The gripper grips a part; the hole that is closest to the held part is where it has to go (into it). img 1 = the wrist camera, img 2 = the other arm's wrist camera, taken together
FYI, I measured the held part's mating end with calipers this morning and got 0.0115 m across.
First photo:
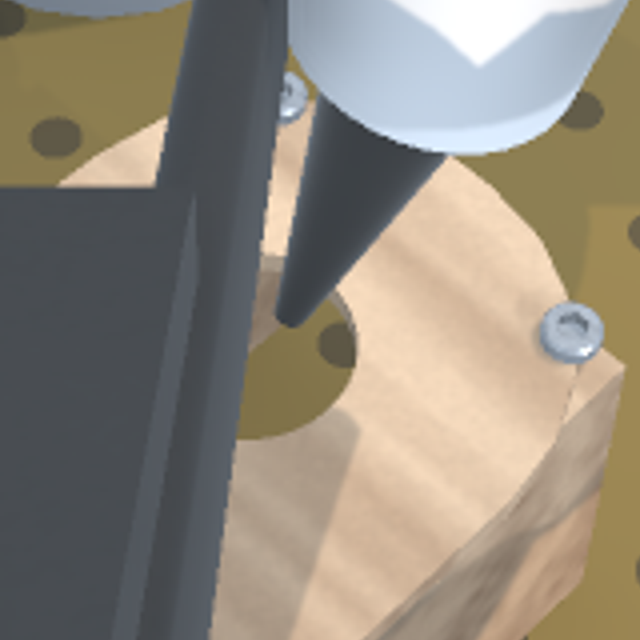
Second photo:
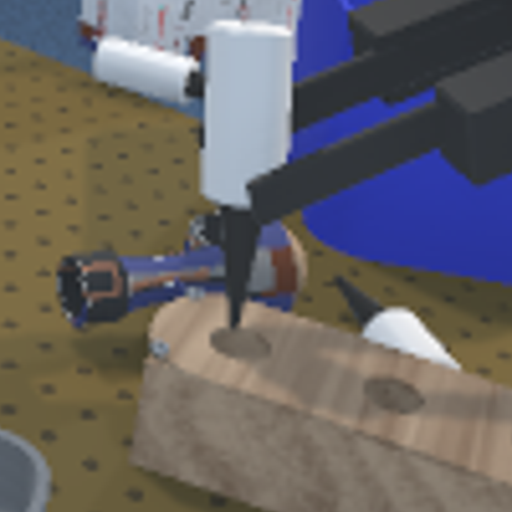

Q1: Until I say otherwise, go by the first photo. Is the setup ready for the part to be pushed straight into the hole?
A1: No. Tilt the part's rear end 13.4° left, pivoting on its leading end. Shift the part 3 mm left. Then guide it straight in.
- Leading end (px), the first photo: [290, 312]
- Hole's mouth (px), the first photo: [246, 343]
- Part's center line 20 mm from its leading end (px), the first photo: [374, 141]
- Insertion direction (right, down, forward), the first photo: [-0.07, 0.67, 0.74]
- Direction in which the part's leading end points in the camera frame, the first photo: [-0.30, 0.63, 0.71]
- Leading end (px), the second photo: [233, 328]
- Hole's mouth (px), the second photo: [240, 343]
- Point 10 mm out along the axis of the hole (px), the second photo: [248, 307]
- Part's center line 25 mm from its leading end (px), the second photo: [241, 225]
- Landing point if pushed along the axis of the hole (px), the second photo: [231, 337]
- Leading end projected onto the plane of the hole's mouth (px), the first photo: [289, 333]

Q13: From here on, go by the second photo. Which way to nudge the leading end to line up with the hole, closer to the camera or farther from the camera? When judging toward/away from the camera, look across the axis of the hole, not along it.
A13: Closer

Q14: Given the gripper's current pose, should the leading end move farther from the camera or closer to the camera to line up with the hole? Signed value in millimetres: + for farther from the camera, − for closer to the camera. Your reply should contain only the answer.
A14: -2
